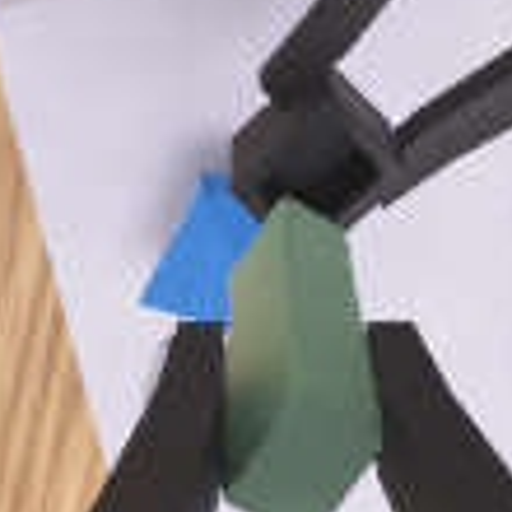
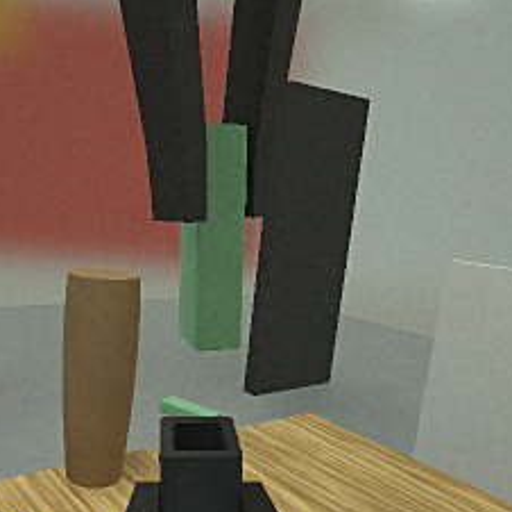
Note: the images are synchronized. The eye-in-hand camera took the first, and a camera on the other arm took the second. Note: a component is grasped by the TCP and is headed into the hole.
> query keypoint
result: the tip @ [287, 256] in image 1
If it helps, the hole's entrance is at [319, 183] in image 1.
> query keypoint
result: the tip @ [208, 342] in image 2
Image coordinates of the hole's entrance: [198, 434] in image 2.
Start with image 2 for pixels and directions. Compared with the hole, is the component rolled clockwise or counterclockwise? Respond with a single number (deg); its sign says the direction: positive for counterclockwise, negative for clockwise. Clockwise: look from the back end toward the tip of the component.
14.2
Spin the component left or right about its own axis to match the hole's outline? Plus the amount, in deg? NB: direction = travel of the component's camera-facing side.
Left, 14.2 deg
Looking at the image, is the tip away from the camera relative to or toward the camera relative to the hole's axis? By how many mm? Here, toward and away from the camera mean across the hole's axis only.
Away, 6.1 mm
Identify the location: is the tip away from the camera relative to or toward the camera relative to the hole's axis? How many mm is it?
Away, 6.1 mm
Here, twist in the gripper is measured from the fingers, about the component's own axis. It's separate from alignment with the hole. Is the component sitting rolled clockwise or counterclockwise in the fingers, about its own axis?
Clockwise
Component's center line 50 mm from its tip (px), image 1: [303, 467]
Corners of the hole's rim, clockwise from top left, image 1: [254, 192], [331, 123], [384, 175], [307, 243]
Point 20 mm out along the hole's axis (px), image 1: [328, 236]
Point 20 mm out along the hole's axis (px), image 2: [199, 356]
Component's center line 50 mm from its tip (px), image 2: [212, 130]
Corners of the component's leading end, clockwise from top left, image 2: [179, 336], [219, 333], [240, 348], [197, 351]
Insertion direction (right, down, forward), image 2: [0.00, 0.97, 0.23]
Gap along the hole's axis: 21.9 mm
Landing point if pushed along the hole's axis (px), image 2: [207, 424]
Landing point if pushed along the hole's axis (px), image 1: [281, 196]
